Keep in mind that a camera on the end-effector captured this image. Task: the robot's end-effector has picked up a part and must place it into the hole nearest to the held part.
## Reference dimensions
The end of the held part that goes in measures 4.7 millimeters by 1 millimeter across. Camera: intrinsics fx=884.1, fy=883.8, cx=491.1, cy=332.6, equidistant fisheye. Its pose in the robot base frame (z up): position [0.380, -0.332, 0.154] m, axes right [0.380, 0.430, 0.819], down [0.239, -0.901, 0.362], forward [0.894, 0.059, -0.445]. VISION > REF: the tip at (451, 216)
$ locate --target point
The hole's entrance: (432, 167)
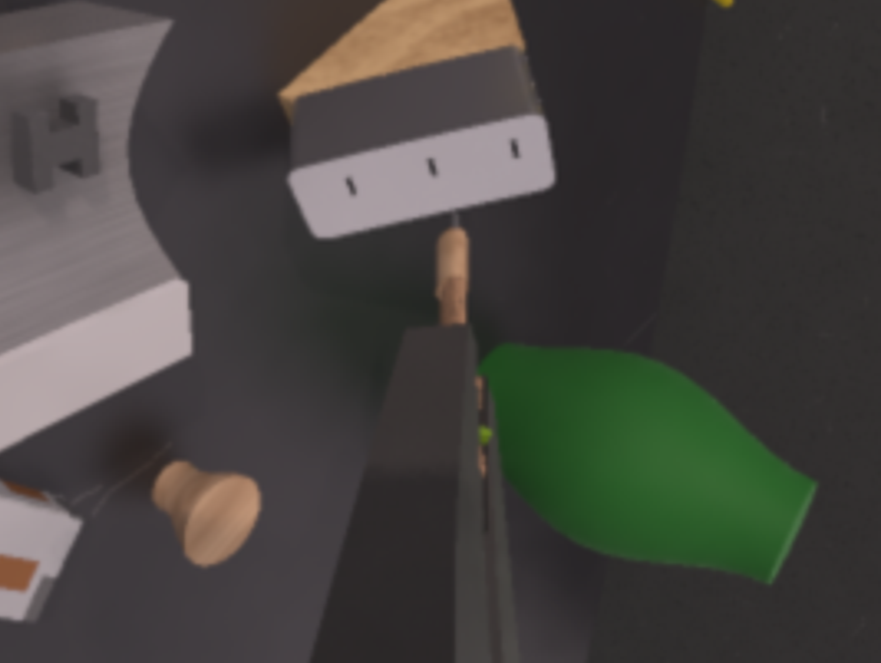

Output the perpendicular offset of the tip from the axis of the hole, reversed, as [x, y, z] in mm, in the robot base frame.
[0.4, -1.9, -1.7]
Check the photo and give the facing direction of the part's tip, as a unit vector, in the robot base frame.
[0.37, 0.71, -0.60]
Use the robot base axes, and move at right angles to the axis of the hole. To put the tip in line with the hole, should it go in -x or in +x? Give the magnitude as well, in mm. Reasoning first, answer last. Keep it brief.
Move right ≈ -2.2 mm, along [0.37, 0.56, 0.74]
Move away from the camera ≈ 1.3 mm, along [0.88, -0.48, -0.08]
x: -2.2 × 0.37 + 1.3 × 0.88 = 0.3 mm
So: +x, 0.3 mm
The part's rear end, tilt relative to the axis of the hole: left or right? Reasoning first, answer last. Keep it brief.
Tip at (451, 216)
20 mm back along its center line: (452, 298)
If it were straight, that would be at (464, 299)
The difference has a component of 11.4 px left
At about 6.05 px/mm, that's 11.4 / 6.05 = 1.9 mm
Its rear end leans asin(1.9 / 20) = 5° that way, so its tip points right
So: Left
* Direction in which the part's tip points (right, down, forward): [-0.04, -0.77, 0.64]
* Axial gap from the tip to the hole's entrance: 15.6 mm
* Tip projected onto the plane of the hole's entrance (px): (442, 160)
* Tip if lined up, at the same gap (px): (440, 223)
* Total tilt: 6 degrees
